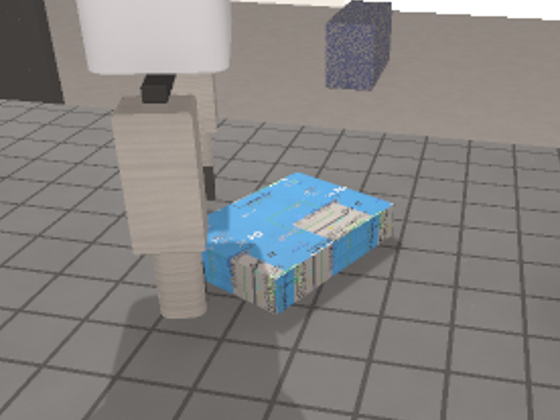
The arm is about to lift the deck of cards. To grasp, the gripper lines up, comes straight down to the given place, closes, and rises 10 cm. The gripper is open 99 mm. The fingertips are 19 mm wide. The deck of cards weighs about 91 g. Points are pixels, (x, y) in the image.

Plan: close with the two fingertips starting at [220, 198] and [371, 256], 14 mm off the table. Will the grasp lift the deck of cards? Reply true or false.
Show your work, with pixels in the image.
Way in: clear.
The fingers overlap it by 5 mm from their tips.
Width at the pads: 65 mm
Once gripped, the pads press on it head-on.
Weight: about 91 g
Center of mass: [288, 234], 2 mm horizontally from the middle of where it's gripped
The pads can hold that.
Answer: true
